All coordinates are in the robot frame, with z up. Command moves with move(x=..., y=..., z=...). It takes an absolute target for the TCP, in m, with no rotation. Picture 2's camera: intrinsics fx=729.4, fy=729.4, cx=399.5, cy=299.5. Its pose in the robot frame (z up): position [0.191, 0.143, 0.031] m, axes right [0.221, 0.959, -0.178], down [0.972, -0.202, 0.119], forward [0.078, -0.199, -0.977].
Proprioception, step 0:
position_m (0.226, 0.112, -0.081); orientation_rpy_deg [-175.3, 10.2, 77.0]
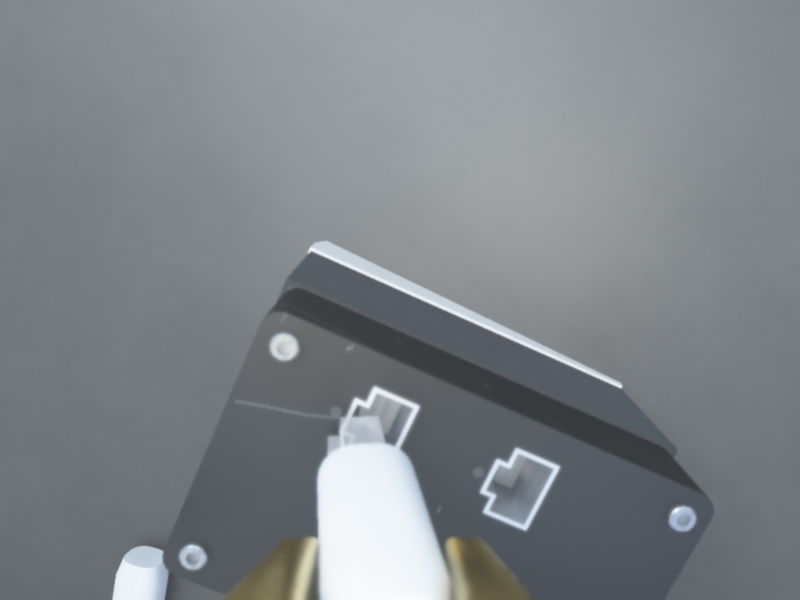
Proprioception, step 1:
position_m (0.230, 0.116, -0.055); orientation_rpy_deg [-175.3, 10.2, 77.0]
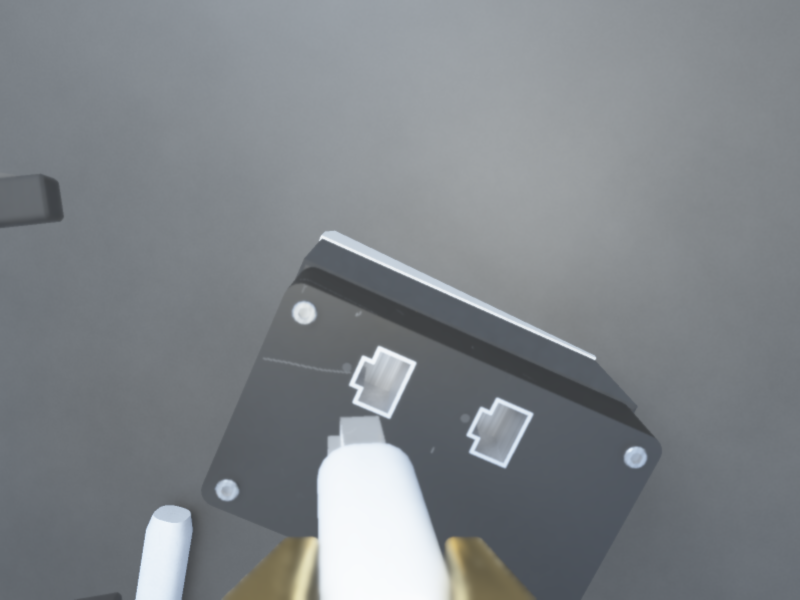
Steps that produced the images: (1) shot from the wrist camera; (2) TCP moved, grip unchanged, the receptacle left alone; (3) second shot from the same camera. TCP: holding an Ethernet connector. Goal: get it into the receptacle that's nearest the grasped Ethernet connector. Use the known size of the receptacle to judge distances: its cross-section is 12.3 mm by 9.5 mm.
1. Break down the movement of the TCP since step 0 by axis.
(0.004, 0.004, 0.026)
